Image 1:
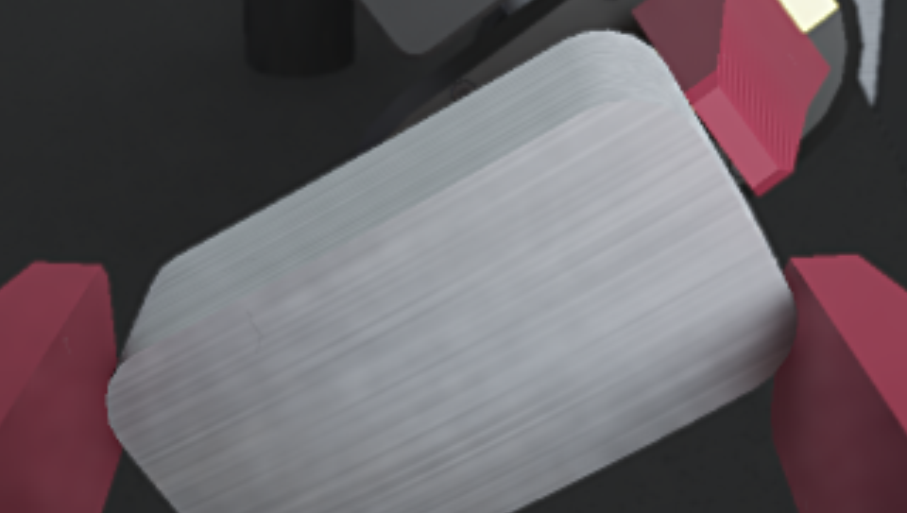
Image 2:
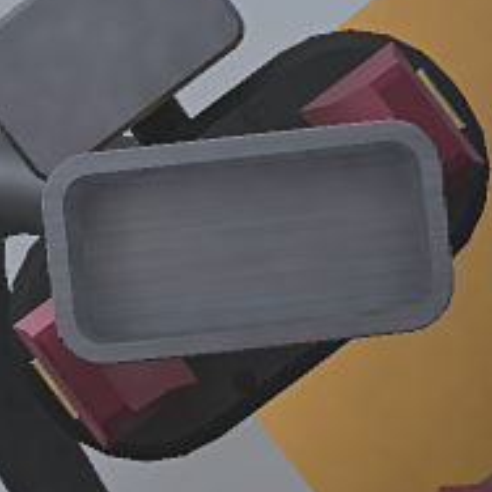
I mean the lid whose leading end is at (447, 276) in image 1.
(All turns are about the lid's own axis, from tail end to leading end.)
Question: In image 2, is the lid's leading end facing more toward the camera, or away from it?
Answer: toward
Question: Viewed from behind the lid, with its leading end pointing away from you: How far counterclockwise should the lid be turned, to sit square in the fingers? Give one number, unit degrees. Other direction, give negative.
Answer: -31
